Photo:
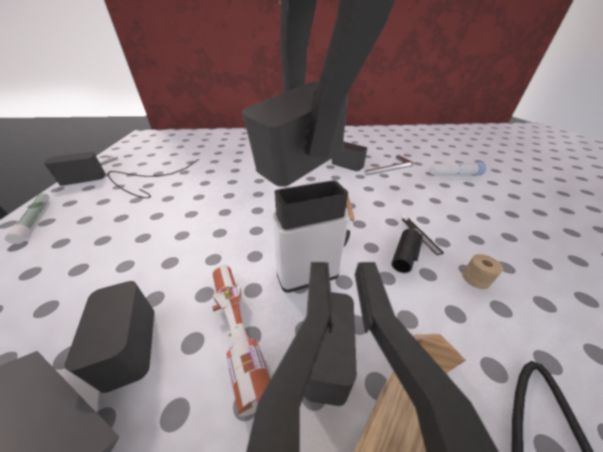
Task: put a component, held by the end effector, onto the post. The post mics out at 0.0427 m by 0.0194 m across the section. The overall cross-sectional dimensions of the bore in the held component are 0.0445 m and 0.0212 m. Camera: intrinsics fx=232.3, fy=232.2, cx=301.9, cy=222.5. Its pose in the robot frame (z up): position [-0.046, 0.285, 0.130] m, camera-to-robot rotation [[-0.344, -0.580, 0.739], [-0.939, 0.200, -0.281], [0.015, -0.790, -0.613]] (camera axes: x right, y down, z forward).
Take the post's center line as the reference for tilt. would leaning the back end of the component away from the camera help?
yes
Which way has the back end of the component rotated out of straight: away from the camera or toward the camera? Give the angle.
Toward the camera, 11°
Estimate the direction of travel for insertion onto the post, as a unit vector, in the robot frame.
[0.00, 0.00, -1.00]
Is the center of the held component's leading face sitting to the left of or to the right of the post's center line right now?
Left
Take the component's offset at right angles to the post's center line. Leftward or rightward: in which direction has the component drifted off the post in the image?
Leftward
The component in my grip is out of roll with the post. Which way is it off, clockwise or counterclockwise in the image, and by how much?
Counterclockwise, by 23°.
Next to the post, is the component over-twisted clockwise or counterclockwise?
counterclockwise
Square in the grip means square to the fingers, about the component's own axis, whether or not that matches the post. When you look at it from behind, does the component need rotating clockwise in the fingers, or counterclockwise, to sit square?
clockwise
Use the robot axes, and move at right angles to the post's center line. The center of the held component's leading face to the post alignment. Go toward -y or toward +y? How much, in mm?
-y, 6.9 mm
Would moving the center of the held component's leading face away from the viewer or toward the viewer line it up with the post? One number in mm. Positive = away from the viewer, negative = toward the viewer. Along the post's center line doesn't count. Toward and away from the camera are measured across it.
2.4
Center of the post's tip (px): (311, 191)
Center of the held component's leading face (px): (300, 159)
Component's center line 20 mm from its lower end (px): (298, 123)
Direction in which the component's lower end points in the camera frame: [0.05, 0.66, 0.75]
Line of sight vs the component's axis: 57°
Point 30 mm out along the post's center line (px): (313, 142)
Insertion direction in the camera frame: [-0.01, 0.79, 0.61]
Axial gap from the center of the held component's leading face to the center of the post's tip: 21.4 mm
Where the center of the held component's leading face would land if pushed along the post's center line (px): (300, 193)
